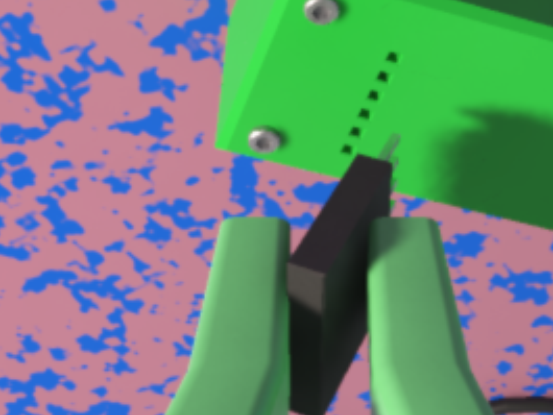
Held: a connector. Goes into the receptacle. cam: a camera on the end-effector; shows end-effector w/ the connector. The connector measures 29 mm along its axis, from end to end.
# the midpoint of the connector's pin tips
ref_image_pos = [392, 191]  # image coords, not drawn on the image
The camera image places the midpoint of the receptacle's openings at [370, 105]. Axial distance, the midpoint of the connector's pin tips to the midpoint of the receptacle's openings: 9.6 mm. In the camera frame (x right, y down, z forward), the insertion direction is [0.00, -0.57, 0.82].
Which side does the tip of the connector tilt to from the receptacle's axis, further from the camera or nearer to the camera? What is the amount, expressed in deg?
Further, 9.6°
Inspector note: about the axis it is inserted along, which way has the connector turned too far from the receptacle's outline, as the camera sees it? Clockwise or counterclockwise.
counterclockwise
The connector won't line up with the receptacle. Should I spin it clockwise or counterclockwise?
Spin it 19.1° clockwise.
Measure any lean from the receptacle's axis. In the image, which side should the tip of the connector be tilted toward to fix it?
Left
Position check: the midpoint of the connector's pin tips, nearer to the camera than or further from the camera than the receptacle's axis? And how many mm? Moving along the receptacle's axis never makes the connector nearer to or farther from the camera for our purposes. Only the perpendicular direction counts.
Further, 6.3 mm
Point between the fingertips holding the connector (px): [329, 261]
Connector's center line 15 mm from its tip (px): [350, 266]
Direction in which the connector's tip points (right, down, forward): [0.38, -0.41, 0.83]
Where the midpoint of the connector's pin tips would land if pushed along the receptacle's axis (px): [389, 139]
